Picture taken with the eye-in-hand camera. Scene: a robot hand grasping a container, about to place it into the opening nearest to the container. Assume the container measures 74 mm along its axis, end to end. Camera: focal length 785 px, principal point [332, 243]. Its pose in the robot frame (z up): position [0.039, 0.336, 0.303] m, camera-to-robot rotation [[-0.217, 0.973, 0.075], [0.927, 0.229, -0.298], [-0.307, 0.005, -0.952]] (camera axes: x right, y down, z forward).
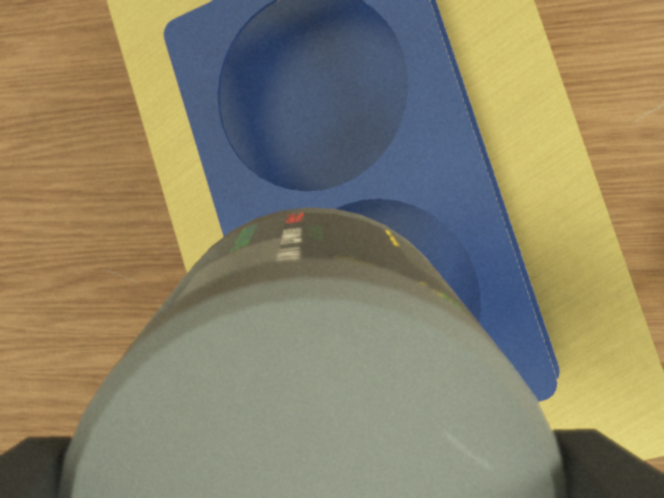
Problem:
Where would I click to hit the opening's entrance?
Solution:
[376, 302]

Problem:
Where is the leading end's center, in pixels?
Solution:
[313, 351]

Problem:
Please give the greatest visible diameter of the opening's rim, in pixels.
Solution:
208 px

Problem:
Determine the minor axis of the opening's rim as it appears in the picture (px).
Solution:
199 px

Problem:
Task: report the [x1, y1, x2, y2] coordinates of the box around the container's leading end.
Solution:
[175, 216, 449, 480]

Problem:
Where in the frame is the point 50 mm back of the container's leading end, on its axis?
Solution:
[314, 451]

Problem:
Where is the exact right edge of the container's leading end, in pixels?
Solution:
[449, 344]

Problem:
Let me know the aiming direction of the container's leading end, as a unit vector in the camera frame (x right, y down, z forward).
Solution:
[-0.03, -0.16, 0.99]

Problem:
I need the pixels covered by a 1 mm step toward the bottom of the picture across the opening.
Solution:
3.1

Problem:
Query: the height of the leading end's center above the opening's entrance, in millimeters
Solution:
86.9 mm

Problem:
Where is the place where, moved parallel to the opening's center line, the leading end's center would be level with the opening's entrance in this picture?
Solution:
[403, 314]

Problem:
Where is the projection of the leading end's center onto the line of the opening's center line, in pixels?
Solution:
[273, 333]

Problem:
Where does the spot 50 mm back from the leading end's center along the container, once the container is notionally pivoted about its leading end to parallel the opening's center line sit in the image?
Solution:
[203, 396]

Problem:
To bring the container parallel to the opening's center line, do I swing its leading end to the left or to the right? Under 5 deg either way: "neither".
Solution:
right

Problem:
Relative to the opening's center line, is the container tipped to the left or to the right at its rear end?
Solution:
right

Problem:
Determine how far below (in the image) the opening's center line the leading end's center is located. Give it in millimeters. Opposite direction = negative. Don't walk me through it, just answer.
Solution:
3.6

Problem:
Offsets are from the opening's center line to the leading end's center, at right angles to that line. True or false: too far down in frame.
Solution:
True

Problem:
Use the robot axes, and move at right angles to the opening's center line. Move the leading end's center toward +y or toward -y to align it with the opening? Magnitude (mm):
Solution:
-y, 9.6 mm

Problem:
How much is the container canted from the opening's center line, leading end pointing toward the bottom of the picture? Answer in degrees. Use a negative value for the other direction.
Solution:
-9

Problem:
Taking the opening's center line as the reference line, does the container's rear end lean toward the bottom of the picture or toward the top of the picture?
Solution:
down

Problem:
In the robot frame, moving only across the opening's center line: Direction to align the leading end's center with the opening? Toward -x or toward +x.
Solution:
-x

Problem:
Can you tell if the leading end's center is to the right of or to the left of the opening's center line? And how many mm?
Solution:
right, 9.0 mm

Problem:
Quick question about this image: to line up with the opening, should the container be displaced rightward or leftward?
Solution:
It should be displaced leftward.

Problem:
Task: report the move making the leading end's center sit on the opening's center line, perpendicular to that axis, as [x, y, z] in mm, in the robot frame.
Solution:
[-1.5, -9.6, 0.0]

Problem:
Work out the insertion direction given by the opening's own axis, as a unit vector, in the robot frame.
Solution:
[0.00, 0.00, -1.00]
